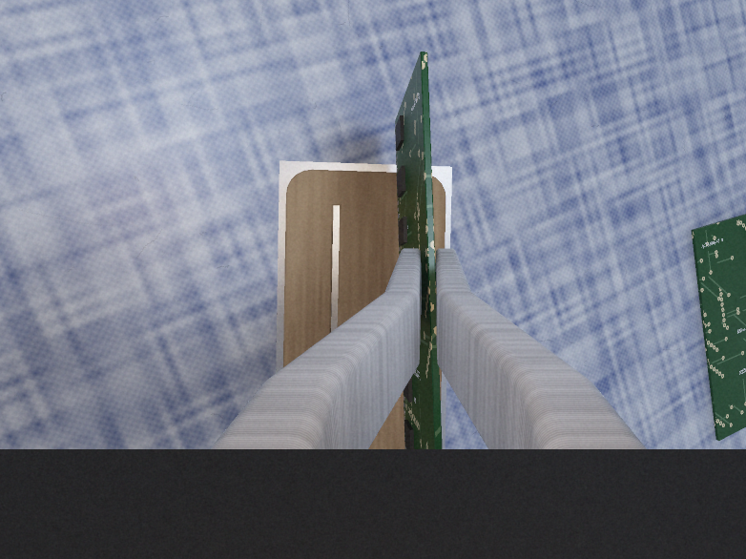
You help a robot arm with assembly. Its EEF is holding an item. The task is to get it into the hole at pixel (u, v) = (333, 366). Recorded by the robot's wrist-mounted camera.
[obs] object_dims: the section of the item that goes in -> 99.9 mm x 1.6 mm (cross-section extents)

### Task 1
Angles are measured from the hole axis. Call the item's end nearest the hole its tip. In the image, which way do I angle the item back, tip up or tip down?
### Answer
Tip up
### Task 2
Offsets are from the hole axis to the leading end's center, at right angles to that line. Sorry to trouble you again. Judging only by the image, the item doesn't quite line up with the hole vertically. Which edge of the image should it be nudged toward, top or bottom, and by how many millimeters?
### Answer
Bottom, 26.9 mm
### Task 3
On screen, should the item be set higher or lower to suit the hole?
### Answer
lower
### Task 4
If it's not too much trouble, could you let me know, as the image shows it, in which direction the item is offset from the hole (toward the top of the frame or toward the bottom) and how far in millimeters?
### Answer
Toward the top of the frame, 26.9 mm
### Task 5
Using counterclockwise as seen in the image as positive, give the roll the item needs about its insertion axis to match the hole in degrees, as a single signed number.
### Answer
-2
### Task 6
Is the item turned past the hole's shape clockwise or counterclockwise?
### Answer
counterclockwise
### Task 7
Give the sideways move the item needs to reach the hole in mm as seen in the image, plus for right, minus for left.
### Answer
-21.0 mm
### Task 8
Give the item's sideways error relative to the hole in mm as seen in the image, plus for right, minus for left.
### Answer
+21.0 mm
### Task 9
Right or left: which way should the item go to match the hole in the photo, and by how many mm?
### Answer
Left, 21.0 mm
